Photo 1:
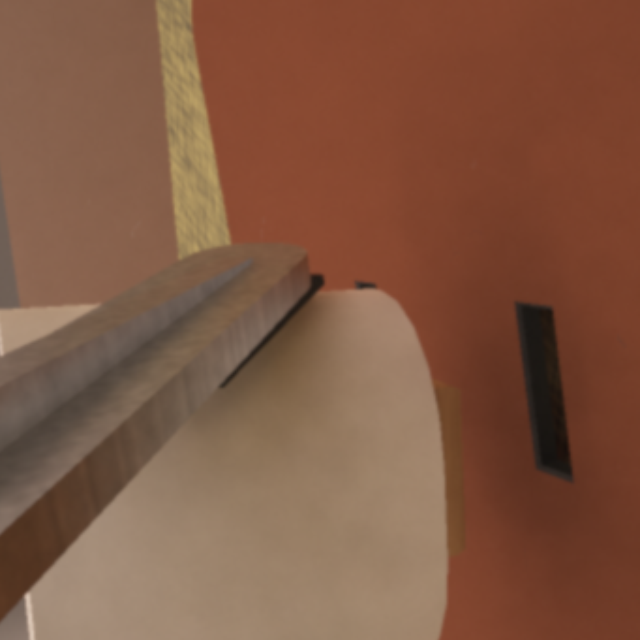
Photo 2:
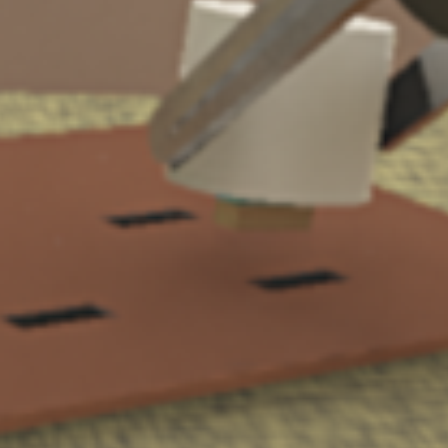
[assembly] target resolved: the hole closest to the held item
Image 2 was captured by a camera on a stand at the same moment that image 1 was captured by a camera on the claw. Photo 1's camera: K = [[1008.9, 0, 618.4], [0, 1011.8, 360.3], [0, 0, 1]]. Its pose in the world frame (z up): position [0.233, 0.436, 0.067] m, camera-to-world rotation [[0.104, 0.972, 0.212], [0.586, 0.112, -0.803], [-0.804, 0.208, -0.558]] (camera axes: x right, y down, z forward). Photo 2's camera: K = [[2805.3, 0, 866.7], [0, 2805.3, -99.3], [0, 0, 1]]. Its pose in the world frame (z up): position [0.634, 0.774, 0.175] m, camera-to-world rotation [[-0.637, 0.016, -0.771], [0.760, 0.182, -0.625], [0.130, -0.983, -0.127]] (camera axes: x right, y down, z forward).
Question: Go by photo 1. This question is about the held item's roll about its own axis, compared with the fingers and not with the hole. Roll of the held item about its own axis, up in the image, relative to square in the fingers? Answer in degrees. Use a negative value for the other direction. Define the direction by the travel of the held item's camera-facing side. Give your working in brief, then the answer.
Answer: Across its tip, its midline runs from [448, 385] to [454, 540]
Square in the fingers, that would run from [454, 388] to [448, 535]
So it's rolled about 10° up in the image
So: +10
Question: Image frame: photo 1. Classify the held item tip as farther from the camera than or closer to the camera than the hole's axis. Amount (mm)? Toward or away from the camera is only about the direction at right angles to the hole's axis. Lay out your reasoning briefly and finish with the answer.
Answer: Photo 1: tip at [451, 463], hole at [543, 391]
Photo 2: tip at [262, 226], hole at [299, 280]
Let g be the gap along the axis, d the offset away from photo 1's camera, and s the offset downward in photo 1
s ≈ 5.3 mm
In photo 1 it looks 12.8 mm out along the axis: 0.87 g + 0.49 d - 0.01 s = 12.8
In photo 2 it looks -8.6 mm across the axis (right is positive): -0.84 d - 0.54 s = -8.6
Solving: g = 10.9 mm, d = 6.8 mm
So: farther, 6.8 mm
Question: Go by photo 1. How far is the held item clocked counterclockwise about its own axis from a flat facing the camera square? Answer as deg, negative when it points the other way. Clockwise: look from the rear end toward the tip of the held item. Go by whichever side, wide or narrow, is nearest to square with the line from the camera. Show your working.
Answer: Across its tip, its midline runs from [448, 385] to [454, 540]
Square to the camera, that would run from [440, 385] to [462, 543]
So it's rolled about 16° clockwise
So: -16
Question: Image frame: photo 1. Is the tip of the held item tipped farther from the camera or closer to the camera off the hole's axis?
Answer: closer
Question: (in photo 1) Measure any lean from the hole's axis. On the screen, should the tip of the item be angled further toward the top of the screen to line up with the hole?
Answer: Yes
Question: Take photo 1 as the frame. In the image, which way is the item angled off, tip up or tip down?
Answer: Tip down
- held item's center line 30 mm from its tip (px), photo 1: [180, 506]
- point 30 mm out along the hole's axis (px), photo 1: [297, 457]
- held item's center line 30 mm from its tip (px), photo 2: [284, 83]
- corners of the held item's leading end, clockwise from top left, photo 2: [215, 223], [287, 223], [308, 230], [236, 229]
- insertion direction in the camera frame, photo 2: [-0.13, 0.98, 0.13]
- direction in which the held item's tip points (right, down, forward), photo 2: [-0.15, 0.99, 0.00]
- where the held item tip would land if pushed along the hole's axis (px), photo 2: [256, 277]
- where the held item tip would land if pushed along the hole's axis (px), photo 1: [529, 440]
